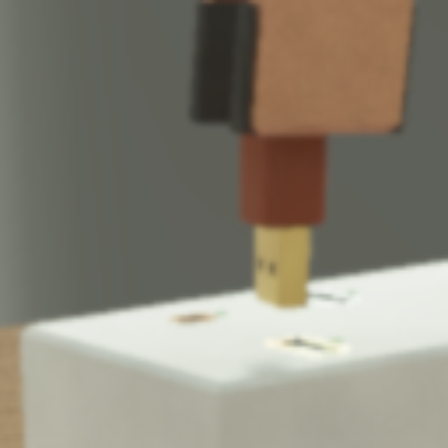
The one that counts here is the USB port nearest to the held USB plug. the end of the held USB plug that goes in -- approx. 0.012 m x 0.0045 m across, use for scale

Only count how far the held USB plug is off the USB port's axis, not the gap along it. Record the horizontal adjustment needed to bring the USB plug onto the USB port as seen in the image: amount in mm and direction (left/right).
4 mm right
